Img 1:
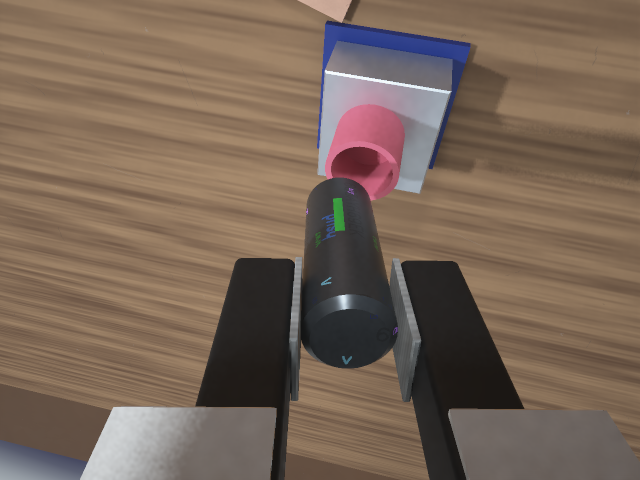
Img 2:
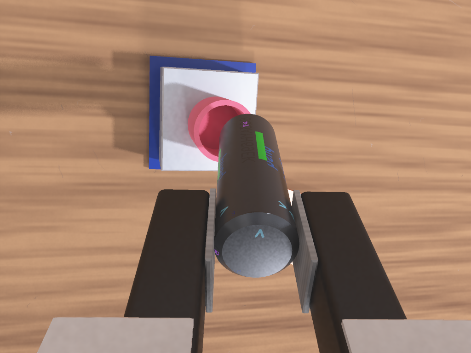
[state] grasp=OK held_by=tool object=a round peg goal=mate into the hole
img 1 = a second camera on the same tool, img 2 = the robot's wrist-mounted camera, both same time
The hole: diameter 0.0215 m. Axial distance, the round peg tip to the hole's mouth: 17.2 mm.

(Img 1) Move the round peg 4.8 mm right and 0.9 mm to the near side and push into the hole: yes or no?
No. Tilt the round peg's tail end 9° left and 18° to the far side, pivoting on its tip. Then make that move, and slide it straight in.
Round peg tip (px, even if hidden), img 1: (338, 204)
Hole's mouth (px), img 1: (361, 172)
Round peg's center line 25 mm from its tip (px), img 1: (341, 245)
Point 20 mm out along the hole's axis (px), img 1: (352, 212)
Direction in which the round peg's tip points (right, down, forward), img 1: [-0.01, -0.52, 0.85]
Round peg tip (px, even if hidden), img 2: (247, 137)
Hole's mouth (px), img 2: (225, 131)
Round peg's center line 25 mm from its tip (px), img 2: (250, 172)
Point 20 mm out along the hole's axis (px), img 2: (236, 139)
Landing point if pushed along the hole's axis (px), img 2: (236, 131)
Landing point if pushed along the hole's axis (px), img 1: (347, 171)
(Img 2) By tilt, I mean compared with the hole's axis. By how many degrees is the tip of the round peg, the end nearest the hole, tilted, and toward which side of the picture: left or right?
12° to the right
